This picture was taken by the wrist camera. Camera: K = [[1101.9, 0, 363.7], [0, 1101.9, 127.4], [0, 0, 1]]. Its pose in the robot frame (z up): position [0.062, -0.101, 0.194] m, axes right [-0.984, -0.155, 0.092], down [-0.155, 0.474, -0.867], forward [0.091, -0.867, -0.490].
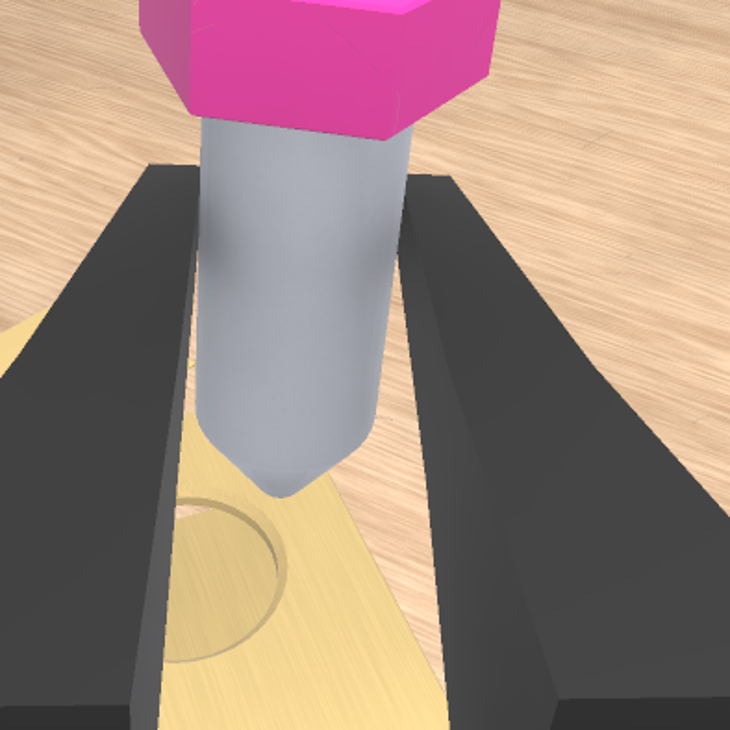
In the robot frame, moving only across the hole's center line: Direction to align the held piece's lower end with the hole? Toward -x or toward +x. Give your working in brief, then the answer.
Move to the right ≈ -15.4 mm, along [-0.97, -0.22, 0.00]
Move away from the viewer ≈ 2.9 mm, along [0.22, -0.97, 0.00]
x: -15.4 × -0.97 + 2.9 × 0.22 = 15.6 mm
Final answer: +x

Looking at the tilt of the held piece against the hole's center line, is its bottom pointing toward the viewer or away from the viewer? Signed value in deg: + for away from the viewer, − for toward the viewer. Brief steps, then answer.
If it were straight, the held piece would be seen about 43° from end-on
It's seen about 43° from end-on
Its upper end leans 43 - 43 = 0°
Final answer: 0

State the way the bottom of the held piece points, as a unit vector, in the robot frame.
[0.00, 0.00, -1.00]

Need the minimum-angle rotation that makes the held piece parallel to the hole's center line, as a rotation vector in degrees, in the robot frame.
[0, 0, 0]

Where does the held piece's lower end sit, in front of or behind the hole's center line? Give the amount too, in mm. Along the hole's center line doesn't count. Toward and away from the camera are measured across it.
in front, 2.9 mm

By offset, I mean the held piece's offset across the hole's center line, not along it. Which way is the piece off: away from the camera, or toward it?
toward

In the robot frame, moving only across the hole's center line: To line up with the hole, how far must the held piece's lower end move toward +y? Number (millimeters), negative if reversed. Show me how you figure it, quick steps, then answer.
Move to the right ≈ -15.4 mm, along [-0.97, -0.22, 0.00]
Move away from the viewer ≈ 2.9 mm, along [0.22, -0.97, 0.00]
y: -15.4 × -0.22 + 2.9 × -0.97 = 0.6 mm
Final answer: 0.6

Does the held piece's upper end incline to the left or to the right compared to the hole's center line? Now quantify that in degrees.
0 degrees

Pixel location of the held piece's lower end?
(280, 480)

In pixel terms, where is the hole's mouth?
(182, 566)

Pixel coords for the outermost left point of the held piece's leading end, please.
(257, 480)

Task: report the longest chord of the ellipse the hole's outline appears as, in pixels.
196 px

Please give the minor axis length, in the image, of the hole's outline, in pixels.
161 px

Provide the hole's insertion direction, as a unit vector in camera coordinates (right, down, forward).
[-0.09, 0.87, 0.49]

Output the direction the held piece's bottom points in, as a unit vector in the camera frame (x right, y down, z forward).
[-0.09, 0.87, 0.49]

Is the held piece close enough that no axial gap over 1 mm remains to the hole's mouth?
no

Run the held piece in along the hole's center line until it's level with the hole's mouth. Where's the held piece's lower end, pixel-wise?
(272, 581)

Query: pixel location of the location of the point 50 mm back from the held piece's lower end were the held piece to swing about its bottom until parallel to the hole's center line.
(299, 221)

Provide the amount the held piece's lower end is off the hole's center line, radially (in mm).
15.7 mm

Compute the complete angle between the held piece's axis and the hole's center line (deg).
0 degrees
